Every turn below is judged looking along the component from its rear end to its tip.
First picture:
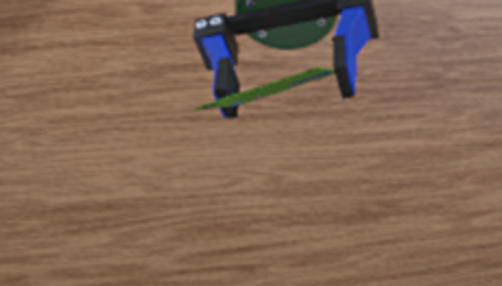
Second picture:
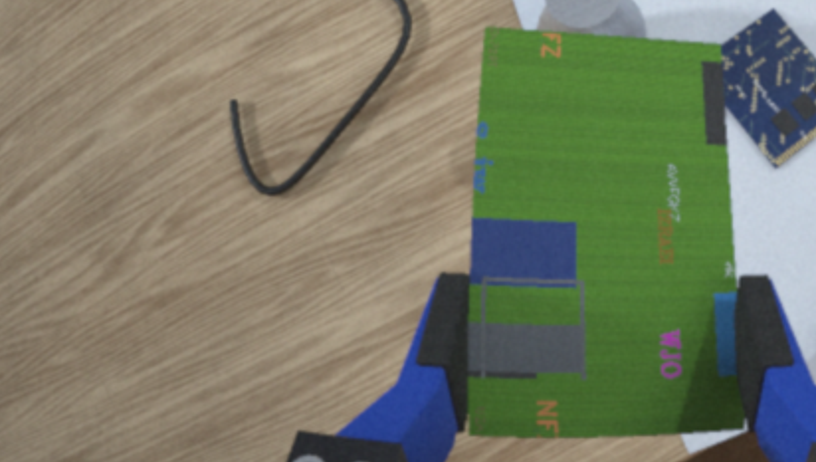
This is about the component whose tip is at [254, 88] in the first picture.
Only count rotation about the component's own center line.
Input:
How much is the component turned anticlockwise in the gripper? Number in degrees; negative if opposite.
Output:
-8
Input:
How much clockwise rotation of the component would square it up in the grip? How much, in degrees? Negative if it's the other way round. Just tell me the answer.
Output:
-8
